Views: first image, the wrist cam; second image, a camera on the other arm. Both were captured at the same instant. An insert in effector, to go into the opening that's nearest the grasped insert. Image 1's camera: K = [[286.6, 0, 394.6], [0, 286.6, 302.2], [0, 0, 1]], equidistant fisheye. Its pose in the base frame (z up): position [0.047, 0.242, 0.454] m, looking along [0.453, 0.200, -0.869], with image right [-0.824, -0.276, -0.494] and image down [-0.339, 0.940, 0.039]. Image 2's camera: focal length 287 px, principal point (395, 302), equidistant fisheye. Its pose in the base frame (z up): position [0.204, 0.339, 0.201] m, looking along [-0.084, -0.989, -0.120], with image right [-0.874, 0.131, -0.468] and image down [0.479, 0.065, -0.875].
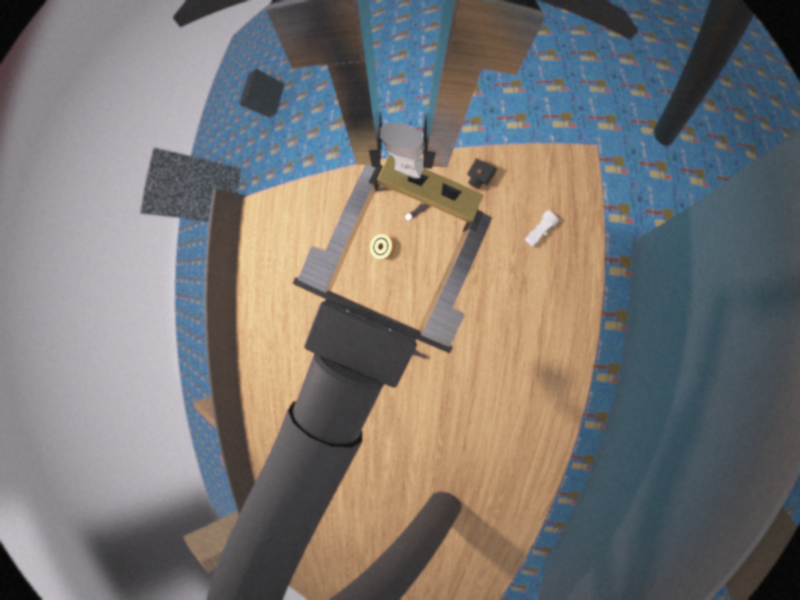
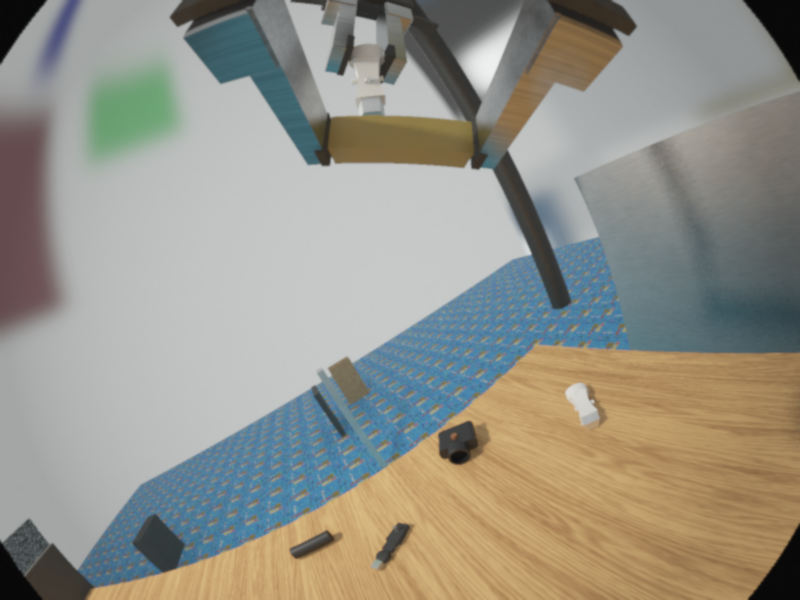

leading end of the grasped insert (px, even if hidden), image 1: (411, 170)
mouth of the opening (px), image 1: (416, 178)
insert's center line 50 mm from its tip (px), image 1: (403, 142)
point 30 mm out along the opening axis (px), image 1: (419, 167)
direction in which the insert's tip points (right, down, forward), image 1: [0.14, -0.15, 0.98]
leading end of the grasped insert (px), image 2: (372, 115)
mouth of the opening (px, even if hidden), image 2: (380, 125)
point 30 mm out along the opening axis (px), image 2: (382, 86)
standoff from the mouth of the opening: 8 mm
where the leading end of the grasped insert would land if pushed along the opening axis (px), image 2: (371, 126)
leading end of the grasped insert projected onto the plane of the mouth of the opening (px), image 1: (411, 173)
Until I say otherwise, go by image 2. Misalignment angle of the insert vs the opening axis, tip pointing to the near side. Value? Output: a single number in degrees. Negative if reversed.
1
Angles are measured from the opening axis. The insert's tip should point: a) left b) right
a
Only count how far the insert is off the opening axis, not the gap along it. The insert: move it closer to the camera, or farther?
Closer
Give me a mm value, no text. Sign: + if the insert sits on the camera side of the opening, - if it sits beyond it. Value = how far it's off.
-2
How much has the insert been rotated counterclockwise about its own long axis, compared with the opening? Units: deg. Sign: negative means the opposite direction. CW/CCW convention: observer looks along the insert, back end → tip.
0
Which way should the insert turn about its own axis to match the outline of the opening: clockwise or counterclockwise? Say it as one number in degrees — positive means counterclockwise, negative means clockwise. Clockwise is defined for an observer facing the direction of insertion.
0
